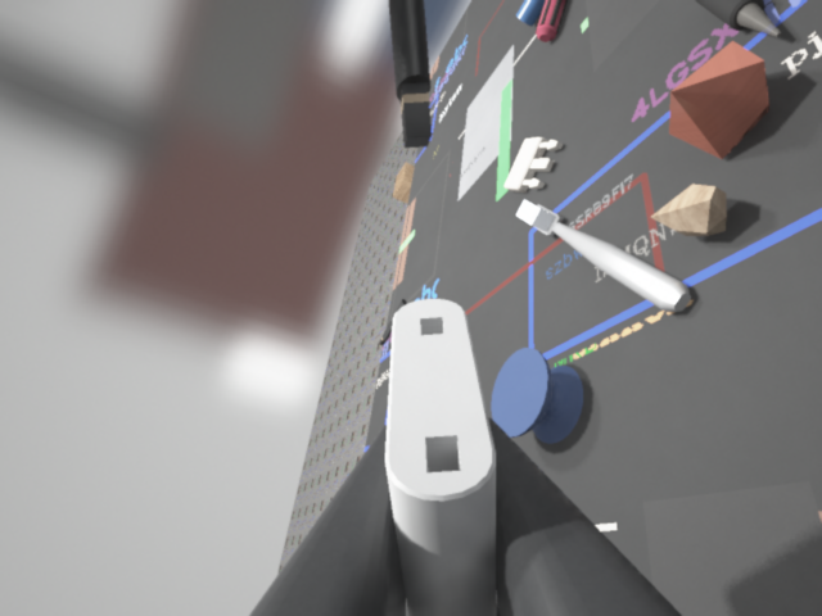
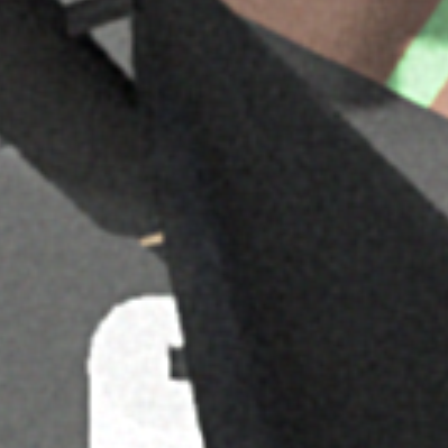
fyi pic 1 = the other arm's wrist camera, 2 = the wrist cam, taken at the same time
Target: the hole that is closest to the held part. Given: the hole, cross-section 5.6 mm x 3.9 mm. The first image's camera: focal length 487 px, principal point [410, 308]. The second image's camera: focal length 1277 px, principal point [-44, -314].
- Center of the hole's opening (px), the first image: [431, 325]
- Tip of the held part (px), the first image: [417, 142]
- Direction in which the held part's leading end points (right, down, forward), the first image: [0.09, 0.99, 0.06]
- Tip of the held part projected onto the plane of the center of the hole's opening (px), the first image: [431, 320]
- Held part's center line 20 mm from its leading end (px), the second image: [90, 133]

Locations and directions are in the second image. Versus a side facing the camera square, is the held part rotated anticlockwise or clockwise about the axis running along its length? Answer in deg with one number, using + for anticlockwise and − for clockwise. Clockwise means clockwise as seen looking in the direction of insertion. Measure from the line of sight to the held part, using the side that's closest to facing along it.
-35
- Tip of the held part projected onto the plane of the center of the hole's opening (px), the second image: [178, 360]
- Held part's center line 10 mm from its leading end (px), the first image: [411, 71]

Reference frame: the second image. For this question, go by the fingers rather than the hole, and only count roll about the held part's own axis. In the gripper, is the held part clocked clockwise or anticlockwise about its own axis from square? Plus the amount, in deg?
Clockwise, 1°

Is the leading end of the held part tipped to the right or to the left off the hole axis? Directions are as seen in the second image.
Right

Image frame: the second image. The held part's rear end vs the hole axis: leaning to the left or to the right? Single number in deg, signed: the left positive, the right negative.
24
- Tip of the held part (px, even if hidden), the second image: [194, 237]
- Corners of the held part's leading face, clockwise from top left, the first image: [406, 138], [432, 136], [428, 146], [404, 148]
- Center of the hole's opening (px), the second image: [196, 360]
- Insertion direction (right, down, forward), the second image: [0.08, 0.71, 0.70]
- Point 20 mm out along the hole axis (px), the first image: [423, 211]
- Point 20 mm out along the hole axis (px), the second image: [209, 282]
